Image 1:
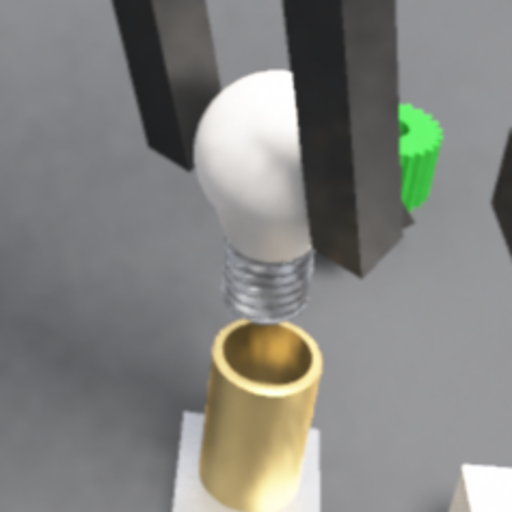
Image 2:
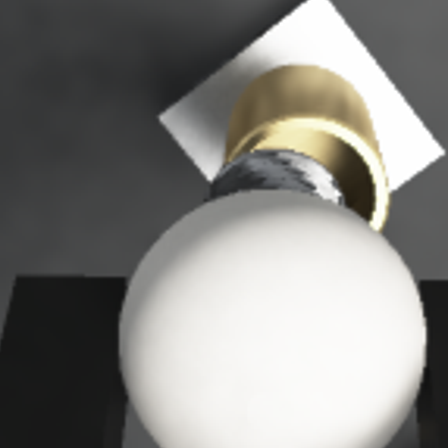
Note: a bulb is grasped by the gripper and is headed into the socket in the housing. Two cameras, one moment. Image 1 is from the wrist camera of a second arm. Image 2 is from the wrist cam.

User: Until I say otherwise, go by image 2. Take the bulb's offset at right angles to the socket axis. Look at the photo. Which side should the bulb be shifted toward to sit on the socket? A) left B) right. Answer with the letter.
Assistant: B
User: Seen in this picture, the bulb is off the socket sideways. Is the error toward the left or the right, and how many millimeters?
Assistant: Toward the left, 3.0 mm
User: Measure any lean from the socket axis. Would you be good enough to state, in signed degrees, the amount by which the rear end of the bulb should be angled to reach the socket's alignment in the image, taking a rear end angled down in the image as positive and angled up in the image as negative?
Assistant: -5°
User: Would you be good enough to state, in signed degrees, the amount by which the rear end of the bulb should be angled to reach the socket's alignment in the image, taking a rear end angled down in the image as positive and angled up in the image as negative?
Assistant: -5°
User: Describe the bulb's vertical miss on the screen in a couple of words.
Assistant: Too far up
